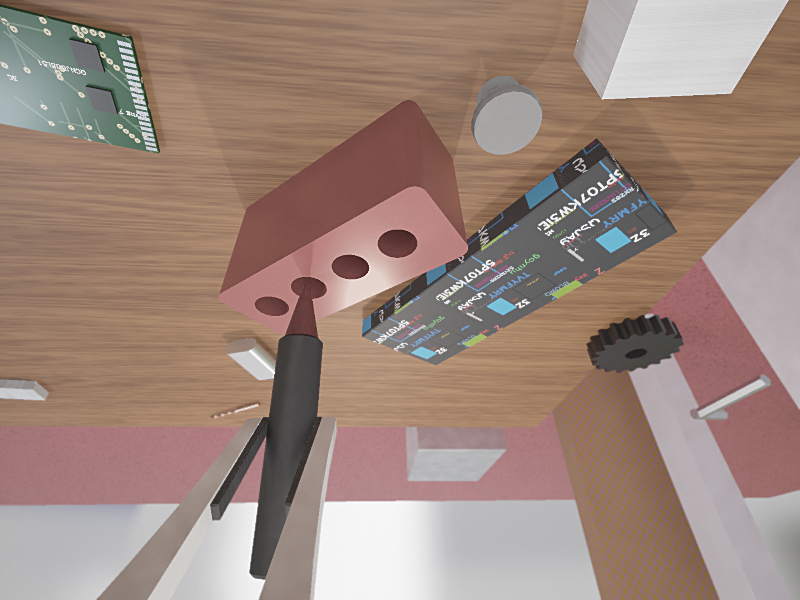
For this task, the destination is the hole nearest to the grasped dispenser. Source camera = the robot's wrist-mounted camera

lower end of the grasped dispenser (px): (307, 284)
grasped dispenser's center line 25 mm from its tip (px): (300, 353)
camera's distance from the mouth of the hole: 14.8 cm
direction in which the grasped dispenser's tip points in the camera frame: [-0.01, -0.90, 0.43]
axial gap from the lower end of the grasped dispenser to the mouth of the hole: 1.5 mm
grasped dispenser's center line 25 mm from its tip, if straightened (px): (297, 346)
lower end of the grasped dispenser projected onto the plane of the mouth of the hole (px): (307, 281)
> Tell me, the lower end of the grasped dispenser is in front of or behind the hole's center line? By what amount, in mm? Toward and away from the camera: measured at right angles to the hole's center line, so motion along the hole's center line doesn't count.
3.7 mm in front
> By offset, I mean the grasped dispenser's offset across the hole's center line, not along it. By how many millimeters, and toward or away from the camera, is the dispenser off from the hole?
3.7 mm toward the camera.
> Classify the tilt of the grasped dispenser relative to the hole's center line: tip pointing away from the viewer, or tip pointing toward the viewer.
toward
